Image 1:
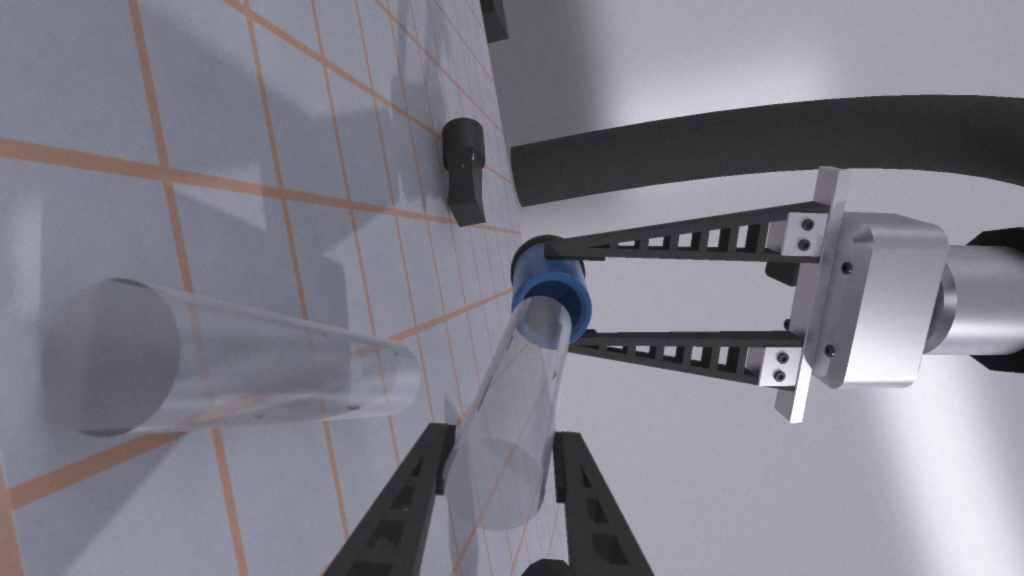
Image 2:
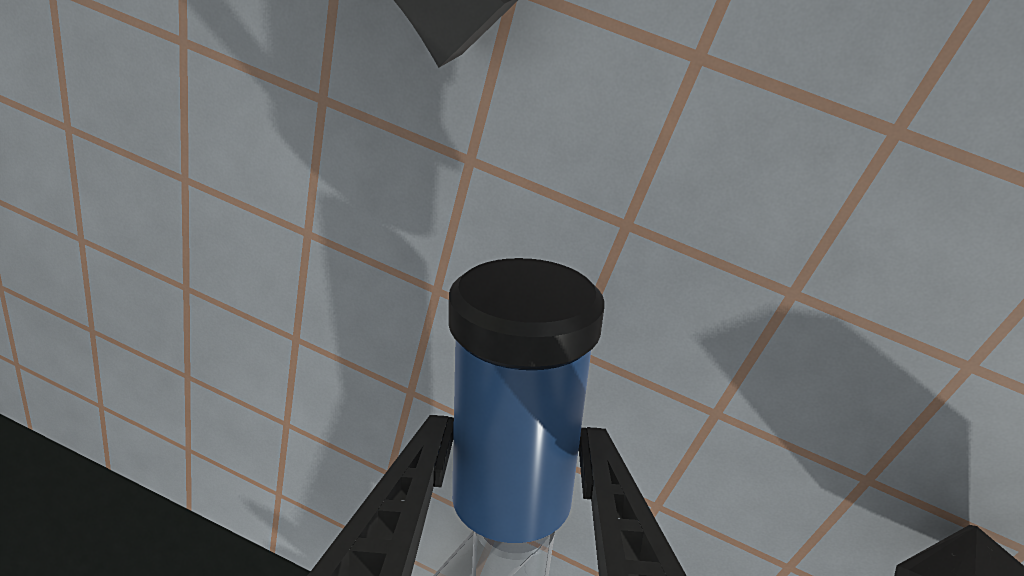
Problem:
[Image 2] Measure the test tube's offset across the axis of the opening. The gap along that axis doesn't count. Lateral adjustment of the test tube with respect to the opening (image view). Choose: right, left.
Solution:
Left
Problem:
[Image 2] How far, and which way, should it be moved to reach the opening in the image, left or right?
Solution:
1 mm left
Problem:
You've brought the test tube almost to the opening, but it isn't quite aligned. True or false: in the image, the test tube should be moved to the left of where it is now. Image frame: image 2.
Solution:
True
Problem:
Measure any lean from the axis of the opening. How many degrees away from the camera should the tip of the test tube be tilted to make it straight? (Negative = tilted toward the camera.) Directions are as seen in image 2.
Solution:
6°
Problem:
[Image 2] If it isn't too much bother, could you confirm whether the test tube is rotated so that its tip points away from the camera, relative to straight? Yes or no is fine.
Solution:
No
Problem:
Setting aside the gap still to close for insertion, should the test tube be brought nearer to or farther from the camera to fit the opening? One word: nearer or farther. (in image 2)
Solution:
nearer
